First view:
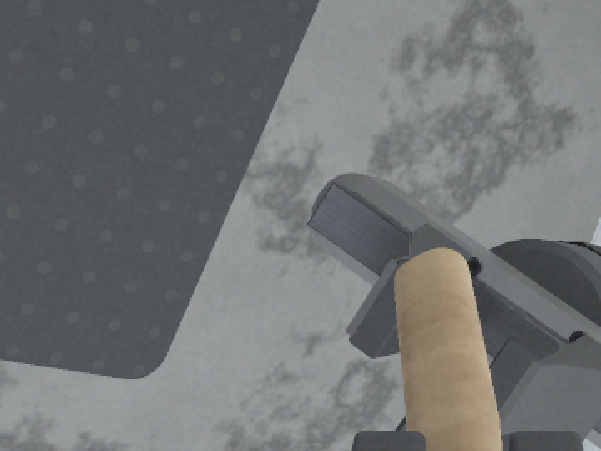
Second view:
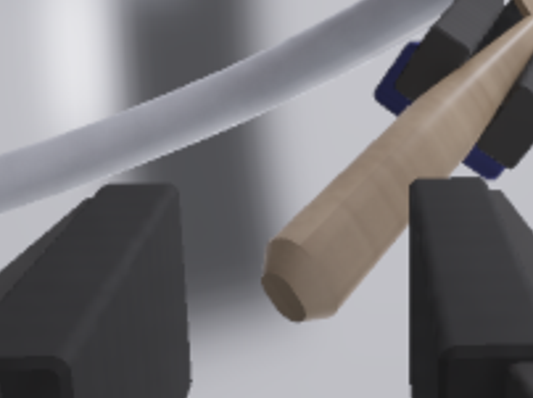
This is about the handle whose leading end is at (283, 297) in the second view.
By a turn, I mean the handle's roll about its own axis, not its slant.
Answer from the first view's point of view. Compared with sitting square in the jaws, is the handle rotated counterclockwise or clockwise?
counterclockwise
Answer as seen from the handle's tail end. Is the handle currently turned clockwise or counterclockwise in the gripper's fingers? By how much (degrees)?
counterclockwise, 25.6°
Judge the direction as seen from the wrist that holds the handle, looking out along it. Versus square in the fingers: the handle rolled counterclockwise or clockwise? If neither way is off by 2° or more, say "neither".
counterclockwise
